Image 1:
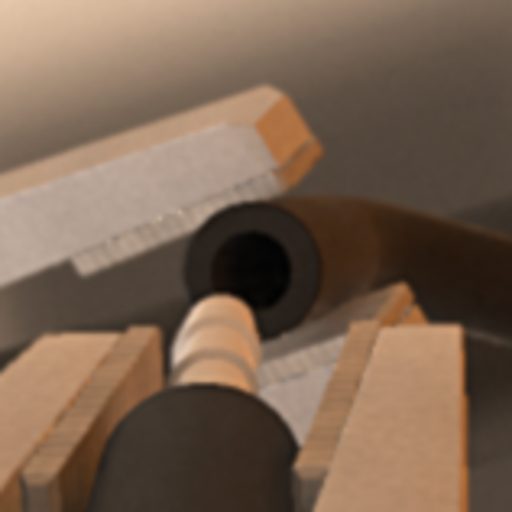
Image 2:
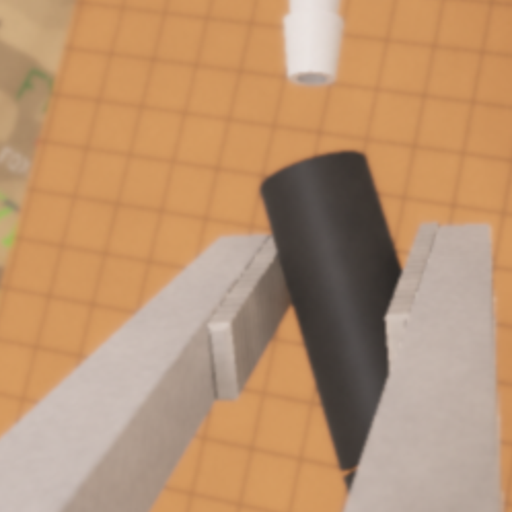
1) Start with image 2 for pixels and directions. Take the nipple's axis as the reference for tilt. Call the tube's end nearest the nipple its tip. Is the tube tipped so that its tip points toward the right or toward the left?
Its tip points toward the left.
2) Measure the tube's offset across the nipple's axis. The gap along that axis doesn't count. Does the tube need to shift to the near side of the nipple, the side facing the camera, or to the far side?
near
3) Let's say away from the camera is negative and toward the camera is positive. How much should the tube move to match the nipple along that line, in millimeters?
+2.4 mm
